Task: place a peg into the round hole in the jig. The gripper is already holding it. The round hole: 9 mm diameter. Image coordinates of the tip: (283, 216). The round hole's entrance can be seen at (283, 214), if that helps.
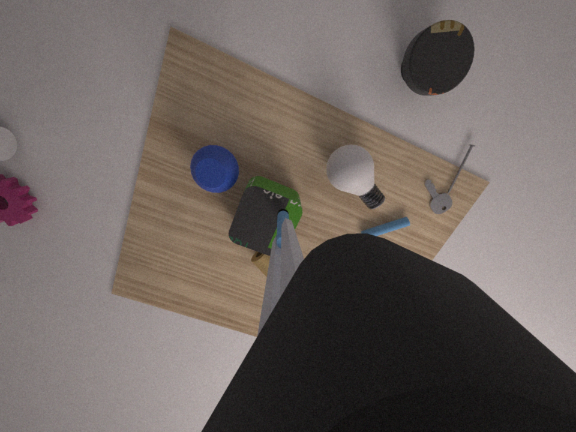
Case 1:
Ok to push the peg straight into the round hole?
Yes. It's lined up and straight, so guide it straight in.

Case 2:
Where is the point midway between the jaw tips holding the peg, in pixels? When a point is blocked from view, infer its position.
(281, 230)

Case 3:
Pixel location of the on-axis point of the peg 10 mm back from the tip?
(283, 221)

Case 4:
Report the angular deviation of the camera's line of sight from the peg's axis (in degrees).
22°

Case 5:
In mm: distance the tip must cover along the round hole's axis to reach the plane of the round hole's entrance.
4.4 mm

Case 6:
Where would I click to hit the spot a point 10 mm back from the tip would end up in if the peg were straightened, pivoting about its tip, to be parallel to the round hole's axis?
(283, 221)

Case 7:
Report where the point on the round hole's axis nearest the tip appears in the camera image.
(283, 216)

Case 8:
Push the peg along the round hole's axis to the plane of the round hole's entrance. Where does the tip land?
(283, 214)
